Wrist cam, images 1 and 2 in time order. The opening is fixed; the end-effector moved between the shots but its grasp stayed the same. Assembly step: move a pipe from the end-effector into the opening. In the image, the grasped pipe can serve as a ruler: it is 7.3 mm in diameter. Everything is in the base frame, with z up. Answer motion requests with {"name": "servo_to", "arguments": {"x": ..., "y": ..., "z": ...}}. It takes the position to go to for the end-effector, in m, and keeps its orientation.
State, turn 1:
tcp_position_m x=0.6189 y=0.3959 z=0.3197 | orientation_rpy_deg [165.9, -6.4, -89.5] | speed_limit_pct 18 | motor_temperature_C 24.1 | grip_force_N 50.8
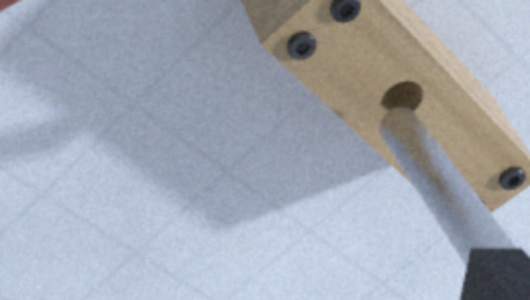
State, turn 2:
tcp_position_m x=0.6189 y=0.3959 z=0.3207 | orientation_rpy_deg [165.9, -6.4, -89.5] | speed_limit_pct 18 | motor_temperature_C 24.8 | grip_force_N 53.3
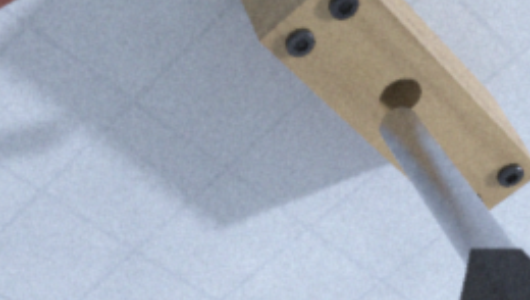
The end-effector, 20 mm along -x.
{"name": "servo_to", "arguments": {"x": 0.5989, "y": 0.3959, "z": 0.3207}}
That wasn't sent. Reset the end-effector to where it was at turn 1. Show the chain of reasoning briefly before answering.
Now at x=0.6189 y=0.3959 z=0.3207
Move by x=0.0000 y=0.0000 z=-0.0010
x: 0.6189 + 0.0000 = 0.6189
y: 0.3959 + 0.0000 = 0.3959
z: 0.3207 - 0.0010 = 0.3197
So: {"name": "servo_to", "arguments": {"x": 0.6189, "y": 0.3959, "z": 0.3197}}
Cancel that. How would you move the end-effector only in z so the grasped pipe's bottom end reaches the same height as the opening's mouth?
{"name": "servo_to", "arguments": {"x": 0.6189, "y": 0.3959, "z": 0.3130}}
